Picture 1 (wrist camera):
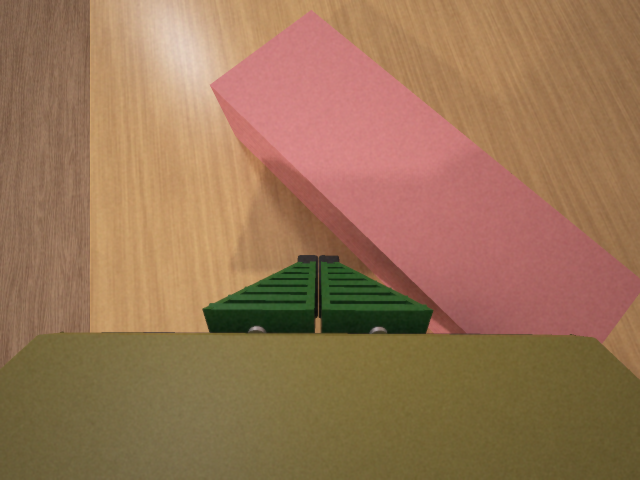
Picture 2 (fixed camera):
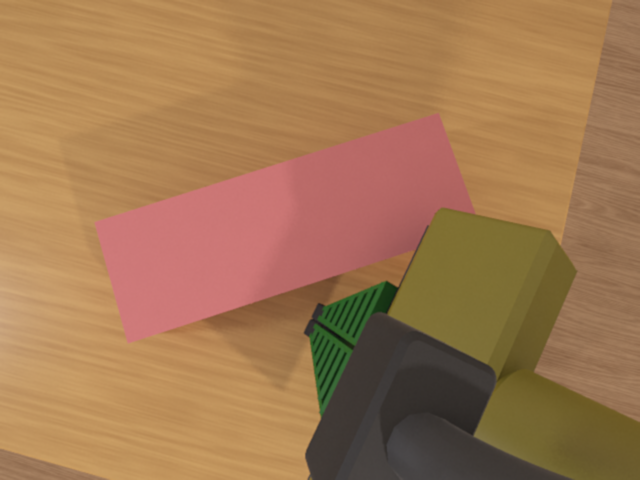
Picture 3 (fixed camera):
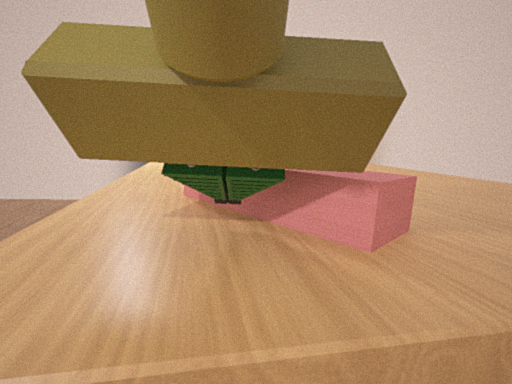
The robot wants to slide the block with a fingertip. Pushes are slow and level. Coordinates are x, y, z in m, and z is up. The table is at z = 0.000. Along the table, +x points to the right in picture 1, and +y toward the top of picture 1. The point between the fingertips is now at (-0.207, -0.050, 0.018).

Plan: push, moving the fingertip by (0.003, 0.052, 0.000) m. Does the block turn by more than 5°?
Yes
